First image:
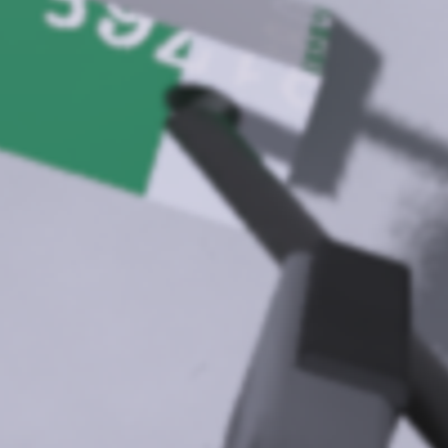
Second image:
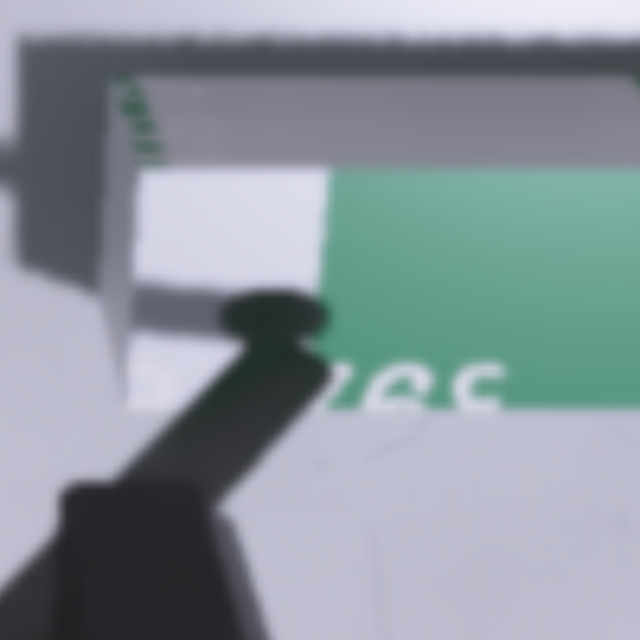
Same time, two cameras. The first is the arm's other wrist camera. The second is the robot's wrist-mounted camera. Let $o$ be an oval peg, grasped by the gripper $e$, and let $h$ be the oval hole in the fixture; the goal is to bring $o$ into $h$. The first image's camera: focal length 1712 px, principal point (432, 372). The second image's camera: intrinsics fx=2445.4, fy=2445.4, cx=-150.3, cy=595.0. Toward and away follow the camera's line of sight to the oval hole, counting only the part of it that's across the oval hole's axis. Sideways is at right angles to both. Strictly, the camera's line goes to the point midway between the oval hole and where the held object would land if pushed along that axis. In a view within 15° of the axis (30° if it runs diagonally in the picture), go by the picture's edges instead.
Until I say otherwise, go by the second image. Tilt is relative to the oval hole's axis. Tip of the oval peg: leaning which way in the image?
Right
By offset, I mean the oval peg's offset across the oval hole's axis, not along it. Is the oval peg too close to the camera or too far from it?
Too far
